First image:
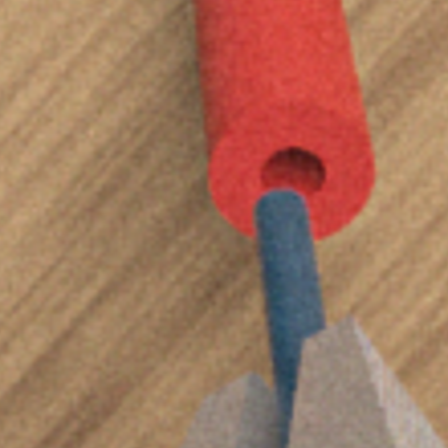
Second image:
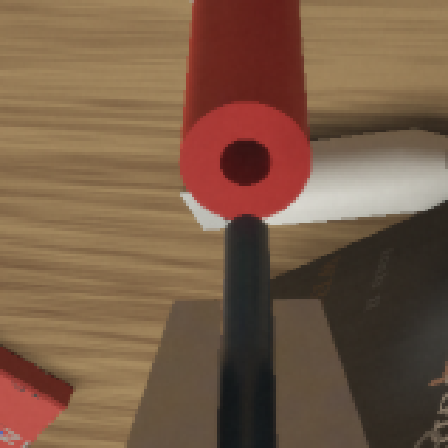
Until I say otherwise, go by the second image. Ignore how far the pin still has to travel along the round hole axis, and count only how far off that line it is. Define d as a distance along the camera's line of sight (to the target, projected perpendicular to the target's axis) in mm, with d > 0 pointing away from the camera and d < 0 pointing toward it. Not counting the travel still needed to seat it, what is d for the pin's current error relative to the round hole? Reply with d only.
3
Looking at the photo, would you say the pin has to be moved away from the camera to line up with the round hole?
No
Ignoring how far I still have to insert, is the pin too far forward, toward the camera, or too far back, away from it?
It's too far back.
